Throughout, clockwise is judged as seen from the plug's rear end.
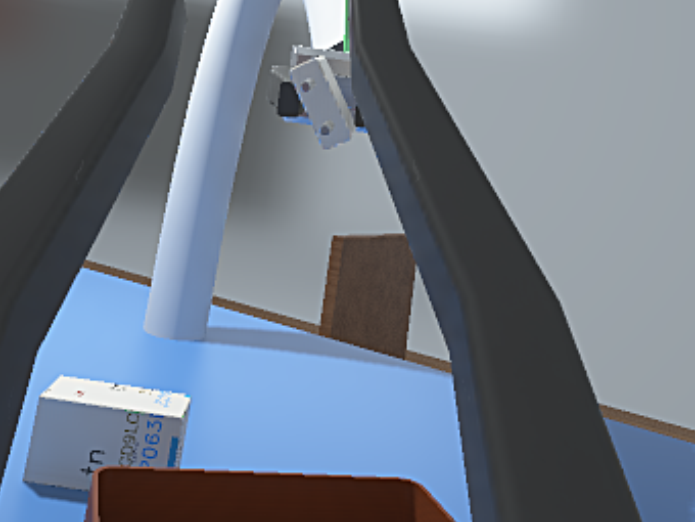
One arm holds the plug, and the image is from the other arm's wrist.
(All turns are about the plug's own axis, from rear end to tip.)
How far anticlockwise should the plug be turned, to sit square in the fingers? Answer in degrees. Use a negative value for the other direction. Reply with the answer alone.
31.9

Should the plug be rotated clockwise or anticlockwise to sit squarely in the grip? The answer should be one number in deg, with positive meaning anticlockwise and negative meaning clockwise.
31.9
